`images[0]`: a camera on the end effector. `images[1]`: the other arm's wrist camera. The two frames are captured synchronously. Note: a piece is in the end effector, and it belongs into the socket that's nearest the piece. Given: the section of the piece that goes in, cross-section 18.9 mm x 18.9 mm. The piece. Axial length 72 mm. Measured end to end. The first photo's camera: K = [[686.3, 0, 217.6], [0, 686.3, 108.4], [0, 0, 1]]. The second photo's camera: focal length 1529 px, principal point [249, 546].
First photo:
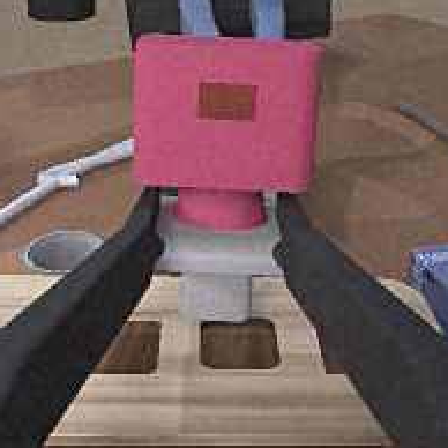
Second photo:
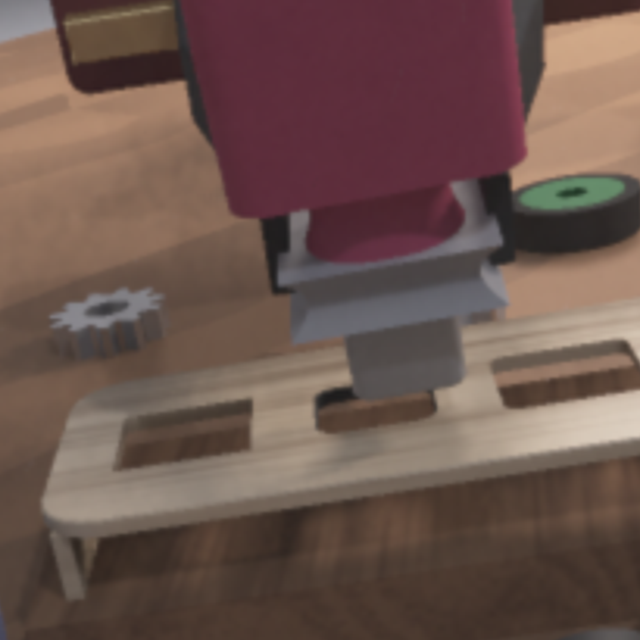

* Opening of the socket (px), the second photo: [374, 403]
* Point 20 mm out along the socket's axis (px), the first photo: [241, 279]
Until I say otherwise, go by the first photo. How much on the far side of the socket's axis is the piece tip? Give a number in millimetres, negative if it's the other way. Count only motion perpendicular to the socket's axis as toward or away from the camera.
5
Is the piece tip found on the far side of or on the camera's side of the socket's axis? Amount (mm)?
5 mm to the far side
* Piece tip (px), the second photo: [407, 366]
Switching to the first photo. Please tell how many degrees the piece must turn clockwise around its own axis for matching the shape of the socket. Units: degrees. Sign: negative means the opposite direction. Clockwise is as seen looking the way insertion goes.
-2
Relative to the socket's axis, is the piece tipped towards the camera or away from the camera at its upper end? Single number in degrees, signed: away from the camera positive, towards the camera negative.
9
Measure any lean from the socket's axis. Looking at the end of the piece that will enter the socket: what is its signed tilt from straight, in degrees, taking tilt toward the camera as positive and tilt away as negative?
9°
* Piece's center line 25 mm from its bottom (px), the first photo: [219, 218]
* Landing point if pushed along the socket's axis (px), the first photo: [214, 328]
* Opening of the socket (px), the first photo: [238, 341]
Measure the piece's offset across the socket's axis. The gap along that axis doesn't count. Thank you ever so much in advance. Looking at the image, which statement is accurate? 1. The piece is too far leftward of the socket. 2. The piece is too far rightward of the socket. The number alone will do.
1
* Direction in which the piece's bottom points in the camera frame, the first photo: [-0.05, 0.98, 0.19]
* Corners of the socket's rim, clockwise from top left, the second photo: [314, 391], [427, 373], [437, 416], [317, 435]
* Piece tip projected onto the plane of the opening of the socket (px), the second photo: [413, 409]
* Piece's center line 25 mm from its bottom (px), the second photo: [385, 232]
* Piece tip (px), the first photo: [214, 304]
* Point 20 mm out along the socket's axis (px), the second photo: [357, 295]
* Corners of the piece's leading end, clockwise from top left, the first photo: [183, 288], [246, 291], [248, 322], [180, 319]
